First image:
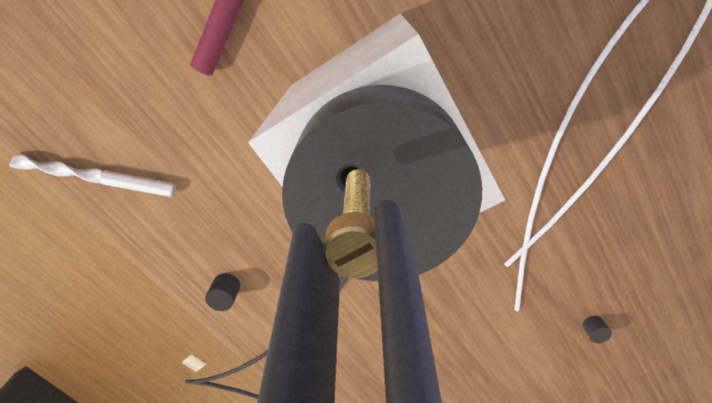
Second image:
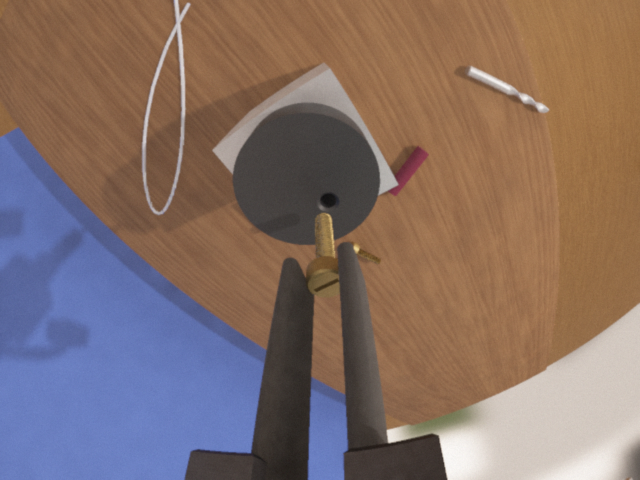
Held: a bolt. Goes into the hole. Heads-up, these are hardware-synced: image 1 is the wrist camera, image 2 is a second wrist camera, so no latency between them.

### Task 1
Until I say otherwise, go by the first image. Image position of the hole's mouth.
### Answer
(351, 179)
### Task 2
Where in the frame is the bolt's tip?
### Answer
(358, 179)
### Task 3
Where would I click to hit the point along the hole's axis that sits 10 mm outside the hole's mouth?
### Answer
(350, 191)
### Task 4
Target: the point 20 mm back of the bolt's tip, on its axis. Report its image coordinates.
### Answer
(356, 208)
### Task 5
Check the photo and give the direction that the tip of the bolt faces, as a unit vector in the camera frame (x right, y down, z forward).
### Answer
[0.03, -0.46, 0.89]
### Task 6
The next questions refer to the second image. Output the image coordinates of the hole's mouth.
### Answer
(328, 202)
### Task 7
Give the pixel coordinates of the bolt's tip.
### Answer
(323, 219)
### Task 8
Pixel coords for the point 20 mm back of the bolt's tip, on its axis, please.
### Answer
(324, 245)
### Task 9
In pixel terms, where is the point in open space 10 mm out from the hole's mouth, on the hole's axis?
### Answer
(329, 212)
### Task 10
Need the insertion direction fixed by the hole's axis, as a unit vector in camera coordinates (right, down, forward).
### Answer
[-0.03, -0.61, 0.79]
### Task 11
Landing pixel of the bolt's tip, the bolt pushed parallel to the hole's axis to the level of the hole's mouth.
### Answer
(322, 209)
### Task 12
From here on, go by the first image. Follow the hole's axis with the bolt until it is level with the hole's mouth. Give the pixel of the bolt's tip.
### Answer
(359, 168)
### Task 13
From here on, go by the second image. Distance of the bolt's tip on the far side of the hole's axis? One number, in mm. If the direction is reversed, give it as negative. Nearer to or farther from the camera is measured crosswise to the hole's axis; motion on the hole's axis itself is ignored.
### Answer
4
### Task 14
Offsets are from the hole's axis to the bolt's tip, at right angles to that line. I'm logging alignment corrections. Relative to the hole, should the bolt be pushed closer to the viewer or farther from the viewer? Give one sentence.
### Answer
It should be pushed closer to the viewer.
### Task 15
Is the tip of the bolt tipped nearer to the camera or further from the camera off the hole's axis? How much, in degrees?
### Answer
0 degrees
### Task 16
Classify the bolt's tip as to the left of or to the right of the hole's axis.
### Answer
left
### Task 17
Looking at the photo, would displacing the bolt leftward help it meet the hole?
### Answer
No
